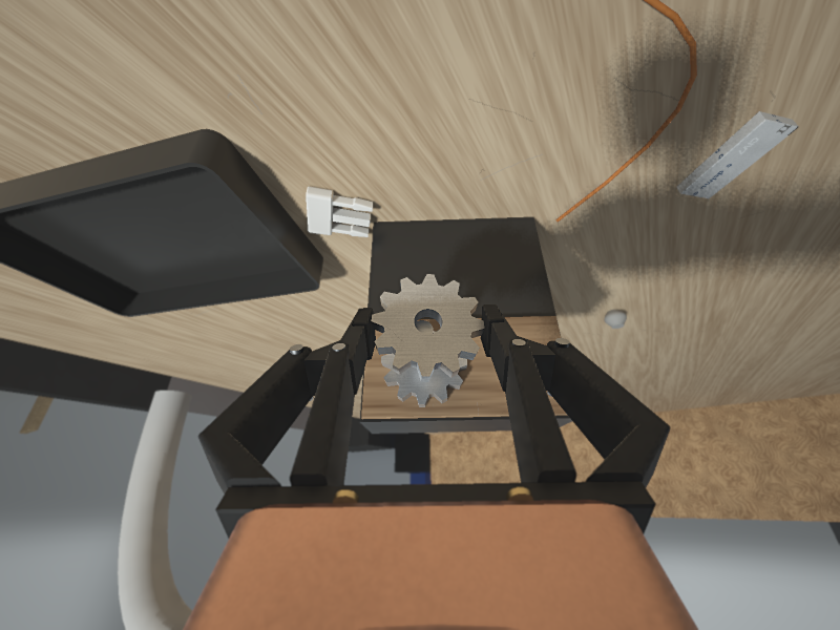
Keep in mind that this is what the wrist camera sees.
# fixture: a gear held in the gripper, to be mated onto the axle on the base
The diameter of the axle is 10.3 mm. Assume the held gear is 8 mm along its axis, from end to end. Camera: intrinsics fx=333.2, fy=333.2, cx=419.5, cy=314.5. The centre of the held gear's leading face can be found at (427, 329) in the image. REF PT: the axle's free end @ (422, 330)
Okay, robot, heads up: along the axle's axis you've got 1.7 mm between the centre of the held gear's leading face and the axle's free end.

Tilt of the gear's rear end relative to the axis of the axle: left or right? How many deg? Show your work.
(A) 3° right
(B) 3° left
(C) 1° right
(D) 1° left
Leading end at (427, 329)
10 mm back along its center line: (428, 319)
If it were straight, that would be at (427, 319)
The difference has a component of 1.4 px right
At about 2.3 px/mm, that's 1.4 / 2.3 = 0.6 mm
Its rear end leans asin(0.6 / 10) = 3° that way, so its leading end points left
Answer: A
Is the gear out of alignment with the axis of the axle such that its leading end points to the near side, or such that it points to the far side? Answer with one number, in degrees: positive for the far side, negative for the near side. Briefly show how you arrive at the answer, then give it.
Leading end at (427, 329)
10 mm back along its center line: (428, 319)
If it were straight, that would be at (427, 319)
The difference has a component of 0.1 px to the near side
At about 2.05 px/mm, that's 0.1 / 2.05 = 0.0 mm
Its rear end leans asin(0.0 / 10) = 0° that way
Answer: 0
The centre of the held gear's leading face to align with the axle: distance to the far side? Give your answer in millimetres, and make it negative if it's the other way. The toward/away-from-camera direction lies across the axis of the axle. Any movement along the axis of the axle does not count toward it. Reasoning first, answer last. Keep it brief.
Leading end at (427, 329), axle at (422, 330)
Gap along the axis ≈ 1.7 mm
Pushed straight on, it lands at (427, 330)
Its miss has a component of 0.7 px to the near side
Scale that way ≈ 1.95 px/mm
Offset = 0.7 / 1.95 = 0.4 mm
Answer: 0.4
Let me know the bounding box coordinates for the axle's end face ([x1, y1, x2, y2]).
[411, 320, 433, 340]
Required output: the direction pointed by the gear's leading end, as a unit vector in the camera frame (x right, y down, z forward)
[-0.03, 0.46, 0.89]
